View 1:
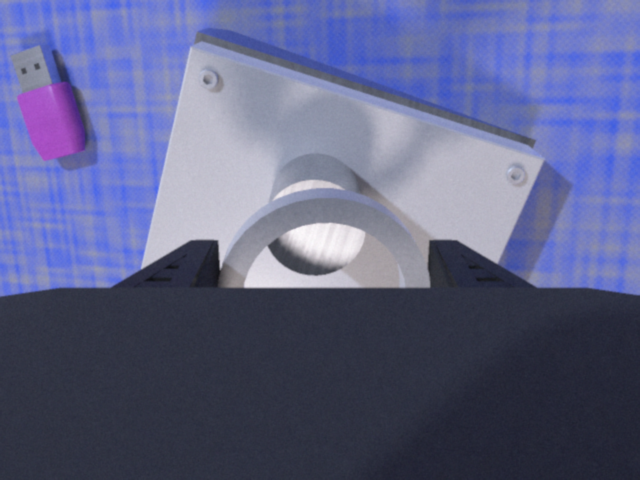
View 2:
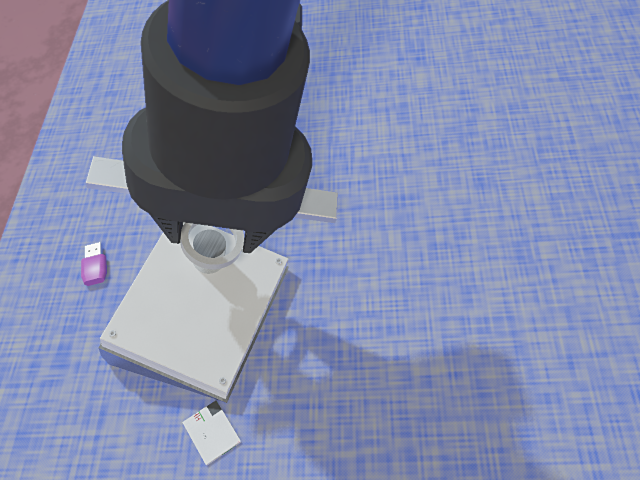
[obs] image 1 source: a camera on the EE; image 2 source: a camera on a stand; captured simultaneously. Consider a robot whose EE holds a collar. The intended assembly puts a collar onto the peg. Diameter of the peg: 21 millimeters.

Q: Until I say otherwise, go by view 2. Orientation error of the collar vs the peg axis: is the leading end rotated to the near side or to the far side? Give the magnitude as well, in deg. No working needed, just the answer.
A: 1° to the near side
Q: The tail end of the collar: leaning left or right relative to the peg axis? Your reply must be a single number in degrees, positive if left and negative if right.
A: -4
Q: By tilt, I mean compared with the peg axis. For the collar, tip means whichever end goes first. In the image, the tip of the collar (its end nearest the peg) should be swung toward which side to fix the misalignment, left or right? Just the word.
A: right
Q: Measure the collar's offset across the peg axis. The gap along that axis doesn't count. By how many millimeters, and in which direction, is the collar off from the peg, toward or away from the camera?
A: 6.2 mm toward the camera
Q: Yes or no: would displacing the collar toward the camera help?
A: No
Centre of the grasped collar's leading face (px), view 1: [322, 285]
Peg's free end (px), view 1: [314, 229]
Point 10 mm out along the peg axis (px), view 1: [313, 247]
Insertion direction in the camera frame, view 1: [0.00, -0.37, 0.93]
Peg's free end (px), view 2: [209, 243]
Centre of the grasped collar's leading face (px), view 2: [211, 241]
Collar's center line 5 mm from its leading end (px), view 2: [212, 237]
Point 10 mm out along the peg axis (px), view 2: [210, 236]
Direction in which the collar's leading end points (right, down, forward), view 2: [-0.24, 0.49, 0.84]
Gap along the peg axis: 14.2 mm
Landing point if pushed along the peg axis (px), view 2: [211, 252]
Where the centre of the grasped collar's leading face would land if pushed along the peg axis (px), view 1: [322, 256]
